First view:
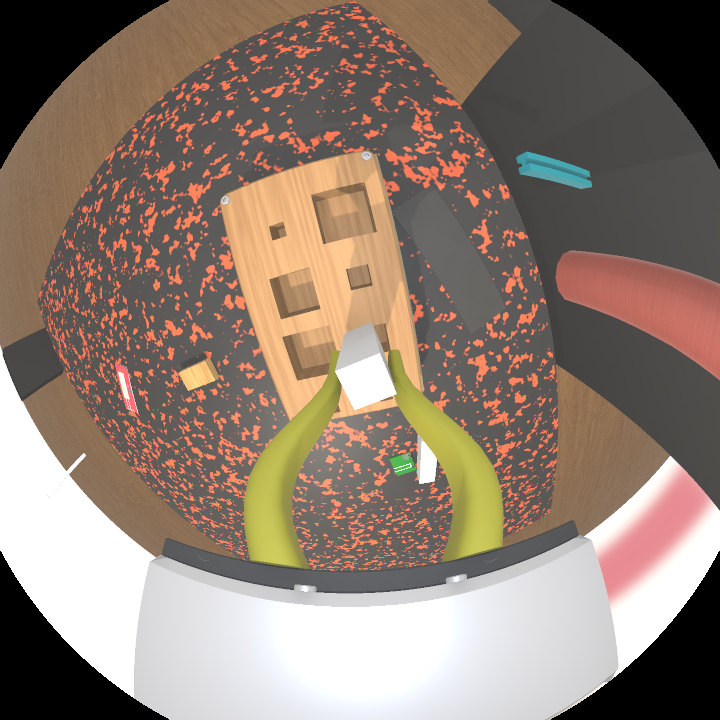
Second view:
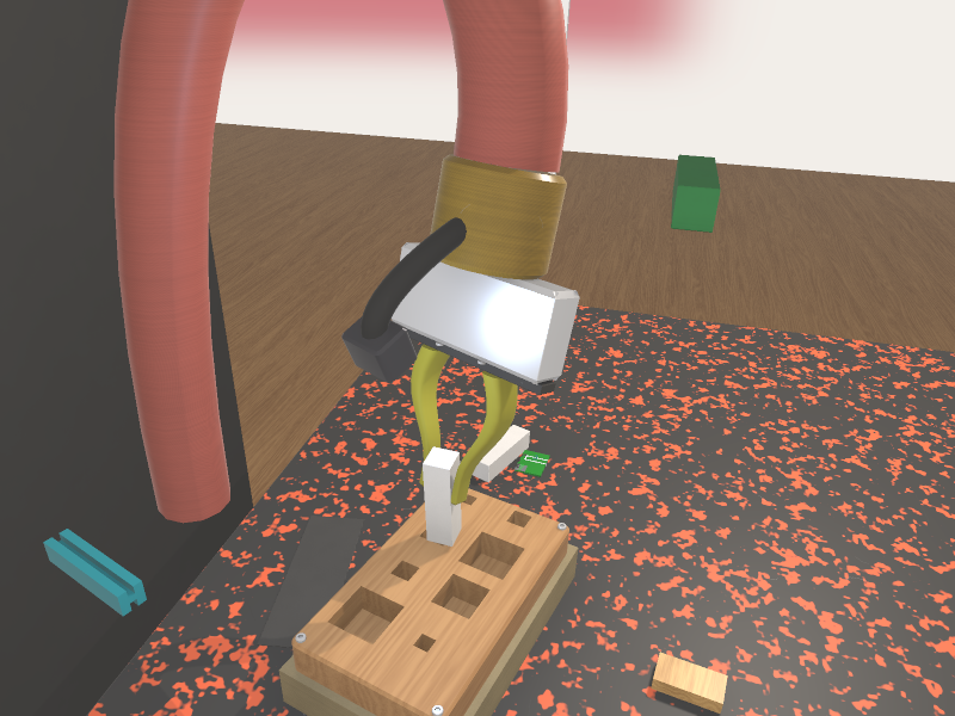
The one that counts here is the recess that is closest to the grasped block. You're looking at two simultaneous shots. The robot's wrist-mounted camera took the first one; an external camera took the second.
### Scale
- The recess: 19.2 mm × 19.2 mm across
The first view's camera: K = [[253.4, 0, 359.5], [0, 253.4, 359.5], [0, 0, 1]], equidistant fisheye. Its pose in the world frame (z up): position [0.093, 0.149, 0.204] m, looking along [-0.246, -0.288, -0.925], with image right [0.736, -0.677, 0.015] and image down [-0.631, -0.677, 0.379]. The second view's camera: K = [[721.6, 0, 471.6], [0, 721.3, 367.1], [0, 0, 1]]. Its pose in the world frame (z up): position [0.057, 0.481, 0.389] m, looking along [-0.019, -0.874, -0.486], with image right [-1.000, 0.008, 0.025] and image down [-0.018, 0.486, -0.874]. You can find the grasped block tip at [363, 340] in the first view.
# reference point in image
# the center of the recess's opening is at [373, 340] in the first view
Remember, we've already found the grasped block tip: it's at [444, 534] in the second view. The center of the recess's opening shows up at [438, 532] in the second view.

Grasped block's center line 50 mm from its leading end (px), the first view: [365, 368]
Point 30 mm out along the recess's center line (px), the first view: [377, 357]
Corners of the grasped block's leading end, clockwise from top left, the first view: [344, 333], [371, 321], [382, 347], [356, 358]
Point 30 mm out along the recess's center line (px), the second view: [438, 498]
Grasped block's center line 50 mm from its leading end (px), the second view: [442, 478]
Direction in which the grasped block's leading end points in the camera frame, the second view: [0.01, 0.84, 0.54]
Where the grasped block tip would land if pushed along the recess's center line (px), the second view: [444, 538]
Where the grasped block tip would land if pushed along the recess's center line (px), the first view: [363, 338]
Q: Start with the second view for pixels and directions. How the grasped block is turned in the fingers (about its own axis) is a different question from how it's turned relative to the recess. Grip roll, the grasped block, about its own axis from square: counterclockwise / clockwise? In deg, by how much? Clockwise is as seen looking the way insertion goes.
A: Counterclockwise, 23°
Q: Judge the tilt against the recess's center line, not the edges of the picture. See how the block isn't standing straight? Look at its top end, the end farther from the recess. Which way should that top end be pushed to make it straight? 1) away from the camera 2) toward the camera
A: 1
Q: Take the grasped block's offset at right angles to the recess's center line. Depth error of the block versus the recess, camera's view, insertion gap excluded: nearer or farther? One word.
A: nearer
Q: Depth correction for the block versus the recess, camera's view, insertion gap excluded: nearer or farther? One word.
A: farther
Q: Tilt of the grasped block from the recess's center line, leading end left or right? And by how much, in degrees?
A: Right, 2°
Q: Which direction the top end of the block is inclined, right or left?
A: It is inclined to the left.
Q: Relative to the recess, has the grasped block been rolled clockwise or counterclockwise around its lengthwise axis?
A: Counterclockwise
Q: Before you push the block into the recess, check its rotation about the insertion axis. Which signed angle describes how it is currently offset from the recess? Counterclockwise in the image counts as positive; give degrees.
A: +10°
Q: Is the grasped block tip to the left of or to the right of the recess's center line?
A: Right
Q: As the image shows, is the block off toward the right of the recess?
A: Yes
